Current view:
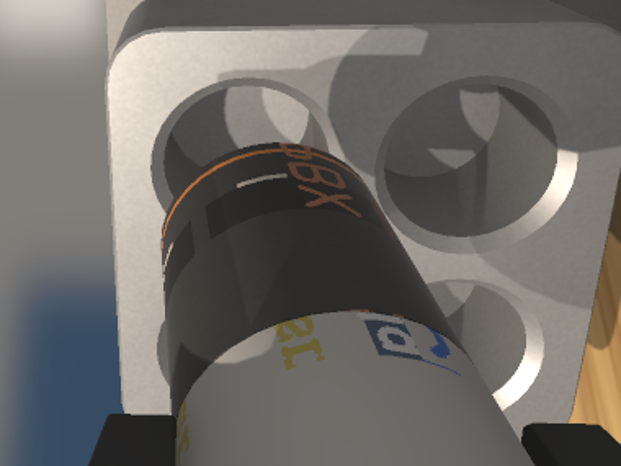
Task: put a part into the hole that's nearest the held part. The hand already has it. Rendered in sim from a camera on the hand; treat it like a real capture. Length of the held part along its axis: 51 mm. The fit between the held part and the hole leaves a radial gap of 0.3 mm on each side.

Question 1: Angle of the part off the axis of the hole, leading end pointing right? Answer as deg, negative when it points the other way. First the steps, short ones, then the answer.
Leading end at [269, 237]
20 mm back along its center line: [308, 365]
If it were straight, that would be at [291, 354]
The difference has a component of 15.9 px right
At about 10.94 px/mm, that's 15.9 / 10.94 = 1.5 mm
Its tail end leans asin(1.5 / 20) = 4° that way, so its leading end points left
Answer: -4
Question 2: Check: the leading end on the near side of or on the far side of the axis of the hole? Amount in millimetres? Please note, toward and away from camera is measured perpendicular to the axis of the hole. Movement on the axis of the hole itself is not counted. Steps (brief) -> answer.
Leading end at [269, 237], hole at [246, 169]
Gap along the axis ≈ 26.8 mm
Pushed straight in, it lands at [252, 145]
Its miss has a component of 22.4 px to the near side
Scale that way ≈ 5.8 px/mm
Offset = 22.4 / 5.8 = 3.9 mm
Answer: 3.9 mm to the near side
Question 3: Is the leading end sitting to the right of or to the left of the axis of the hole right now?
Right
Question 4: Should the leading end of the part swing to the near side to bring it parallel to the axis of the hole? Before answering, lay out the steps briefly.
If it were straight, the part would be seen about 32° from end-on
It's seen about 37° from end-on
Its tail end leans 37 - 32 = 5° to the far side, so its leading end points to the near side
Answer: No
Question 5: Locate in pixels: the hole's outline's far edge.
[259, 241]
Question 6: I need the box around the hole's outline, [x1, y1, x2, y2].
[163, 90, 331, 241]
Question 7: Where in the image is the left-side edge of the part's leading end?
[163, 257]
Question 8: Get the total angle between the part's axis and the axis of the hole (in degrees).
6
